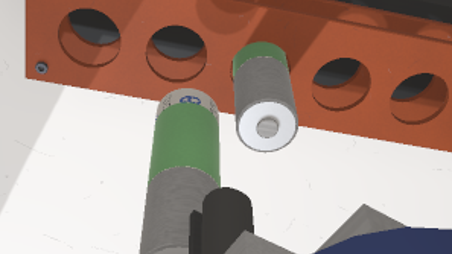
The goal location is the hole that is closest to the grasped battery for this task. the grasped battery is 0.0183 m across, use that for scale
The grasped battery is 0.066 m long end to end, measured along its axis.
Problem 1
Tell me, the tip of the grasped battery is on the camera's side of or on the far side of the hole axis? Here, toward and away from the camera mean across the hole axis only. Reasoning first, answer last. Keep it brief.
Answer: Tip at [187, 115], hole at [176, 55]
Gap along the axis ≈ 32.0 mm
Pushed straight in, it lands at [190, 65]
Its miss has a component of 9.1 px away from the camera
Scale that way ≈ 2.82 px/mm
Offset = 9.1 / 2.82 = 3.2 mm
Answer: Far side
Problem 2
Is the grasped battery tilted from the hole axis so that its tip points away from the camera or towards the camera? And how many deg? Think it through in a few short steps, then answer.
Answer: If it were straight, the grasped battery would be seen about 31° from end-on
It's seen about 31° from end-on
Its back end leans 31 - 31 = 0°
Answer: 0 deg
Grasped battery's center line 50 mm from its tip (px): [182, 228]
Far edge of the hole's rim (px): [174, 82]
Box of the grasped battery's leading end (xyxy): [156, 87, 218, 141]
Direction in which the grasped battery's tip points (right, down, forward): [-0.01, -0.66, 0.75]
